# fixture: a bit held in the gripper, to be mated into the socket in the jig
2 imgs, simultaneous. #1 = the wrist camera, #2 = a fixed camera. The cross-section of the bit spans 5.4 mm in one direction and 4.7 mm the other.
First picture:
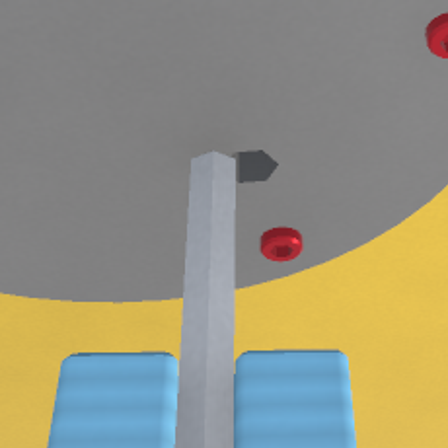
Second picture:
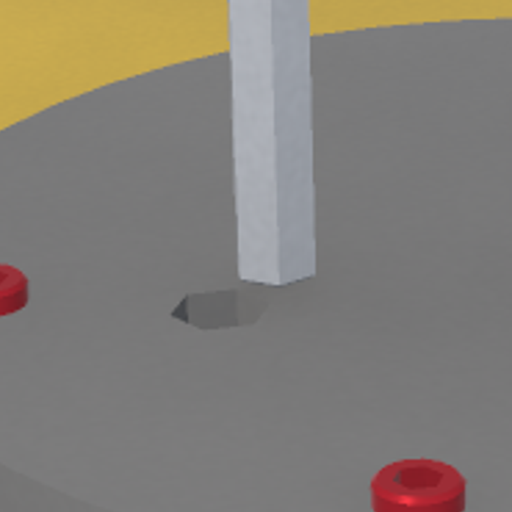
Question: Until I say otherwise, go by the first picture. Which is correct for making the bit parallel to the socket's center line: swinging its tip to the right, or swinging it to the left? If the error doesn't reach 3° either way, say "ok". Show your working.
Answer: Tip at (213, 164)
20 mm back along its center line: (207, 350)
If it were straight, that would be at (207, 350)
The difference has a component of 0.1 px to the left
At about 11.29 px/mm, that's 0.1 / 11.29 = 0.0 mm
Its tail end leans asin(0.0 / 20) = 0° that way
Final answer: ok
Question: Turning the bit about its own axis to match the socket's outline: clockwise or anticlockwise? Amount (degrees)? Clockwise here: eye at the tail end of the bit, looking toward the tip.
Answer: clockwise, 22°
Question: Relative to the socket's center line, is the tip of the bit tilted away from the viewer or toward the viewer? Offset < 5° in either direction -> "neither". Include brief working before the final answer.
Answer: If it were straight, the bit would be seen about 53° from end-on
It's seen about 53° from end-on
Its tail end leans 53 - 53 = 0°
Final answer: neither
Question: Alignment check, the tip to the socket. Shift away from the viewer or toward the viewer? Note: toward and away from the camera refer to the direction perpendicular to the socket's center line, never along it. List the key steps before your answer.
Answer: The first picture: tip at (213, 164), socket at (250, 166)
The second picture: tip at (276, 272), socket at (220, 309)
Let g be the gap along the axis, d the offset away from the first picture's camera, and s the offset to the right in the first picture
s ≈ -4.1 mm
In the first picture it looks -0.4 mm out along the axis: 0.8 g + 0.6 d + 0.02 s = -0.4
In the second picture it looks 3.6 mm across the axis (right is positive): -0.9 d - 0.44 s = 3.6
Solving: g = 1.1 mm, d = -2.0 mm
Final answer: away
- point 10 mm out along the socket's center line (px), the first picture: (251, 249)
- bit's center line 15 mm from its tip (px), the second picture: (269, 45)
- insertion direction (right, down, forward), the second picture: [0.06, 0.91, 0.42]
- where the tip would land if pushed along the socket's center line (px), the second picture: (276, 288)
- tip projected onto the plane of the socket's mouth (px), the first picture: (213, 155)
